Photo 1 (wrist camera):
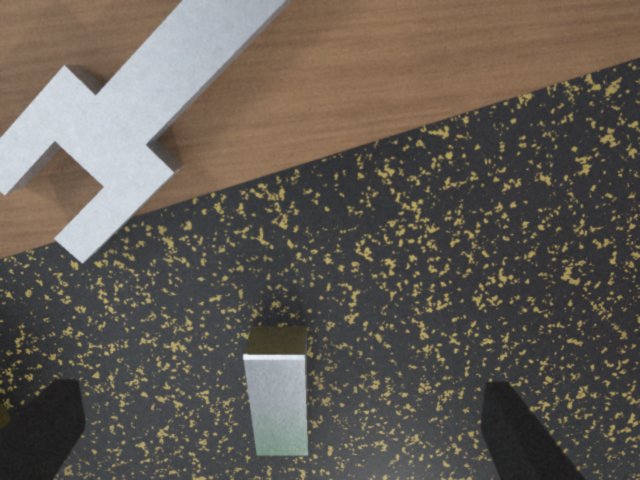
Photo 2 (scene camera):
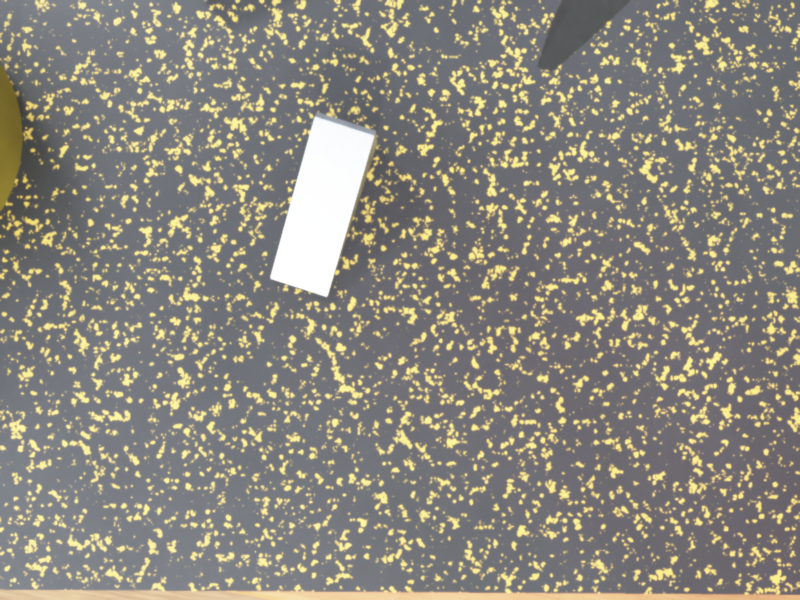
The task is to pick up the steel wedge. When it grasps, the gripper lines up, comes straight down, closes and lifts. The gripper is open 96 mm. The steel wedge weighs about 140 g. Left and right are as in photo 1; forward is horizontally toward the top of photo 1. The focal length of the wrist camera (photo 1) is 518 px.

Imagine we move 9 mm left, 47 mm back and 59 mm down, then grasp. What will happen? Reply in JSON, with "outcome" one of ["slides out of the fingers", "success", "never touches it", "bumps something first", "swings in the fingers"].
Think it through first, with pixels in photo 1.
Open fingertips: (146, 410) and (400, 411)
Their height above the table: 26 mm
Way in: clear.
Between the pads: nothing. They close 8 mm short of it.
Answer: {"outcome": "never touches it"}
